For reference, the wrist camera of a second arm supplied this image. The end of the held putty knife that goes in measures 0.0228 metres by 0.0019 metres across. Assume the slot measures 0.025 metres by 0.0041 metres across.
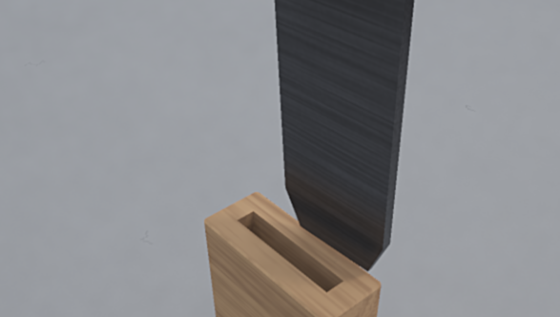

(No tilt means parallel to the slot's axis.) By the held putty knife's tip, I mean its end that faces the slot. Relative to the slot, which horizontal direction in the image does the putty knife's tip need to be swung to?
Left
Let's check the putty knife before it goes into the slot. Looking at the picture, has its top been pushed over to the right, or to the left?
Left
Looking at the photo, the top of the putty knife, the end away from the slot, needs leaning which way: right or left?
right
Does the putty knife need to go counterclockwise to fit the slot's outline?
No
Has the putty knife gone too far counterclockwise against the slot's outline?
Yes
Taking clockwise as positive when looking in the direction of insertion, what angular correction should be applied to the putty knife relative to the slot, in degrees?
2.8°
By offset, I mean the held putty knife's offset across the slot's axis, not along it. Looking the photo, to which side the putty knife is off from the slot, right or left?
Right
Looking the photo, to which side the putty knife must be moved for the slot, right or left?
Left
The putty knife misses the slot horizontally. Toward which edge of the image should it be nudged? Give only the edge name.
left
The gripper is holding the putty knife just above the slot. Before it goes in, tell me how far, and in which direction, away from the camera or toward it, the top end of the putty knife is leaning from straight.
2.1 degrees, toward the camera
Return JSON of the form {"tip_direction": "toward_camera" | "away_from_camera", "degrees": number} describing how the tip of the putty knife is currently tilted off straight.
{"tip_direction": "away_from_camera", "degrees": 2.1}
